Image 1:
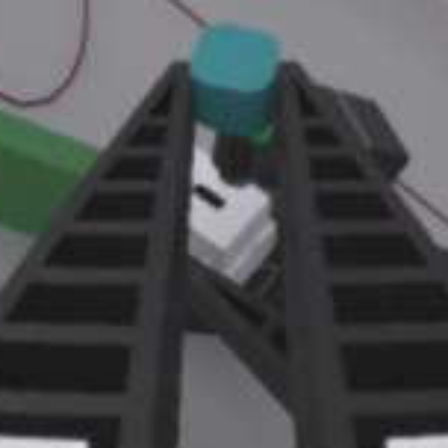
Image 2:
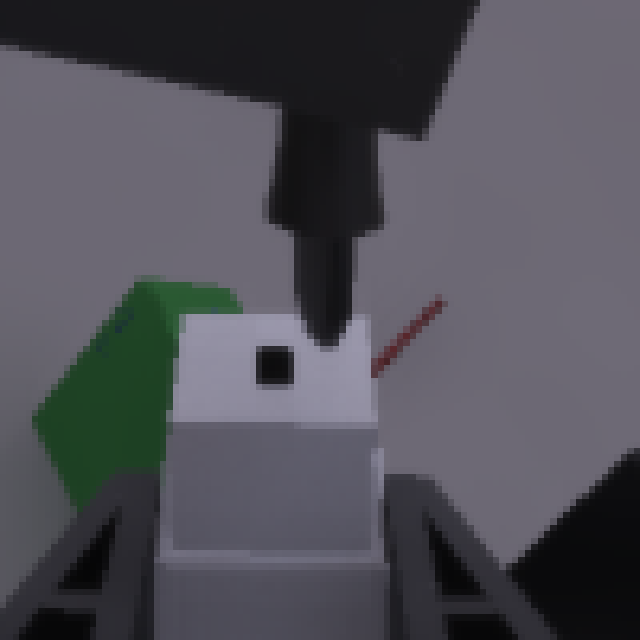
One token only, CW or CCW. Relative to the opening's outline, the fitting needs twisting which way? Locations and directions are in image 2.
CW
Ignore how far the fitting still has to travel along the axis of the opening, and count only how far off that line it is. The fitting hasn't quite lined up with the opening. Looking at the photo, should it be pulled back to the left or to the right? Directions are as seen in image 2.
It should be pulled back to the left.
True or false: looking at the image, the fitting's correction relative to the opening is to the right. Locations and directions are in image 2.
False
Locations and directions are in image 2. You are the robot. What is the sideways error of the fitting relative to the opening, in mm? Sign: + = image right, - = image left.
+4 mm
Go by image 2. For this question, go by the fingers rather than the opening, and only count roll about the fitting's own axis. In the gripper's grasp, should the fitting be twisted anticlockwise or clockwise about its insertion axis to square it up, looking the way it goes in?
Anticlockwise
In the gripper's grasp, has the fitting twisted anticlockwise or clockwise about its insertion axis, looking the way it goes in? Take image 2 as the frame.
Clockwise
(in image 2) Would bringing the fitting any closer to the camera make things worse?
Yes
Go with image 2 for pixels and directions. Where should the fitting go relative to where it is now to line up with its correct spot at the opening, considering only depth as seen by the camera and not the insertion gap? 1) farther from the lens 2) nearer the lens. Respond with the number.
1
